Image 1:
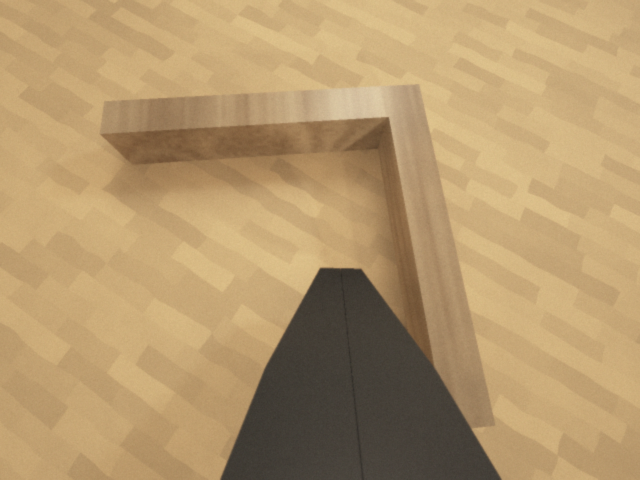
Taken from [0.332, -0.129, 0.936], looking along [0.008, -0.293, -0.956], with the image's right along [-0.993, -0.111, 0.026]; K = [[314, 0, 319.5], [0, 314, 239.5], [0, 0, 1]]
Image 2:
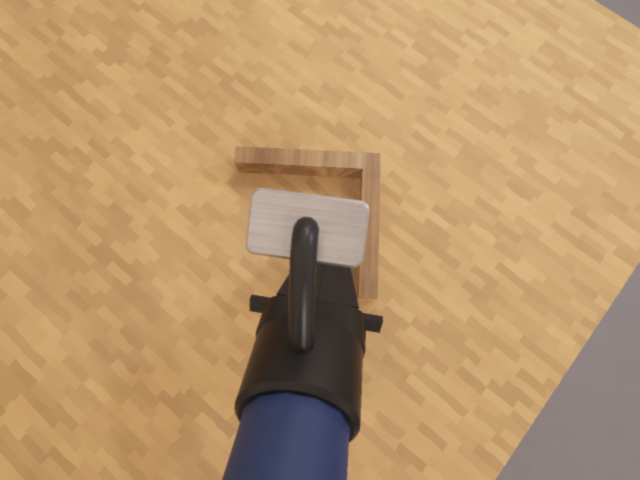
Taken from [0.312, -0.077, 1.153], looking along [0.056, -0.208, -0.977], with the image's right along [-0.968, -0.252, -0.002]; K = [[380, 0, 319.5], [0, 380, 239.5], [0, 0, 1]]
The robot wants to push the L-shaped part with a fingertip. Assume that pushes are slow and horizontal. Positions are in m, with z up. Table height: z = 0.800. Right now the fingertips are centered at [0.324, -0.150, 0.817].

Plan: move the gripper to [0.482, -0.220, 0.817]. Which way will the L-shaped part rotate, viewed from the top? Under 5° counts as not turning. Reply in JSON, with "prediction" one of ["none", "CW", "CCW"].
{"prediction": "none"}

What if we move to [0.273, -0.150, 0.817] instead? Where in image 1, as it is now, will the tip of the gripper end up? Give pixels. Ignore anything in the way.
[471, 297]

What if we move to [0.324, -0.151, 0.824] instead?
[341, 275]

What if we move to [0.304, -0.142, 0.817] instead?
[390, 310]
